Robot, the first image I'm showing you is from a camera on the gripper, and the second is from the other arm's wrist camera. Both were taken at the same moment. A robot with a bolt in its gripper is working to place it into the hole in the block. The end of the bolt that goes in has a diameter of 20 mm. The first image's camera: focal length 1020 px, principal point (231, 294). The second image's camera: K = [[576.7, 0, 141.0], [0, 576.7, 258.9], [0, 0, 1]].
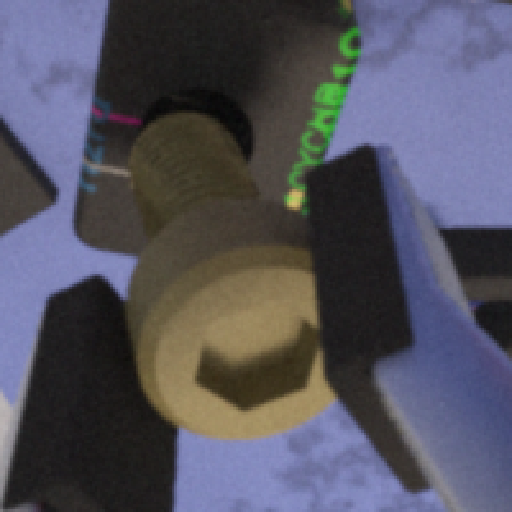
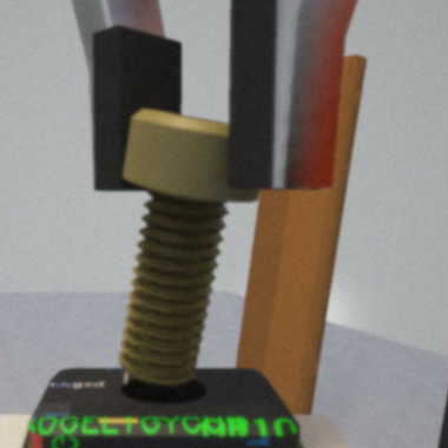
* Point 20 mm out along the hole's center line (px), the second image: (164, 308)
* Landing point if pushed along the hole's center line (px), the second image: (156, 386)
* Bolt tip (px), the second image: (156, 367)
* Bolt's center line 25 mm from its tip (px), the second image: (174, 272)
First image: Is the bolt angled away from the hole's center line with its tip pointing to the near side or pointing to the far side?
Far side
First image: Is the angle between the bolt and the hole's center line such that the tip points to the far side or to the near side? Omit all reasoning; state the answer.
Far side
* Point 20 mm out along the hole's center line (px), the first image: (192, 203)
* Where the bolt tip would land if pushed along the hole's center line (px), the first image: (183, 147)
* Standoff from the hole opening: 5 mm
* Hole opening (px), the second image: (164, 388)
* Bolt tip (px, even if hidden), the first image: (182, 161)
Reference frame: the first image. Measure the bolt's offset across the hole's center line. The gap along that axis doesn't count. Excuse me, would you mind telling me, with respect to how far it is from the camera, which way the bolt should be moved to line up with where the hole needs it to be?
Nearer the camera
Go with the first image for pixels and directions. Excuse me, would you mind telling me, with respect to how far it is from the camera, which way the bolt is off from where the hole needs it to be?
Too far from the camera
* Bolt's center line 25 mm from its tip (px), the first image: (208, 227)
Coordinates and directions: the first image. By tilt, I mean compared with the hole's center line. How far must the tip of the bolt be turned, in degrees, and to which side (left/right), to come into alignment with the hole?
11 degrees, right
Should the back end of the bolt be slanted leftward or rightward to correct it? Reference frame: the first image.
It should be slanted leftward.
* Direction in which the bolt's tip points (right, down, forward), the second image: [-0.16, 0.95, 0.27]
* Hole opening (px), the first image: (196, 141)
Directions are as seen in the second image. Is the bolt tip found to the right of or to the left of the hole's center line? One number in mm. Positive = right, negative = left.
-2
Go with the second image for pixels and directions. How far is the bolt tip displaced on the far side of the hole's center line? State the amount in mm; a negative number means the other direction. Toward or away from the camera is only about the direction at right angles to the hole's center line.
2
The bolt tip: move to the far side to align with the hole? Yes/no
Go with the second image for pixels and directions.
No
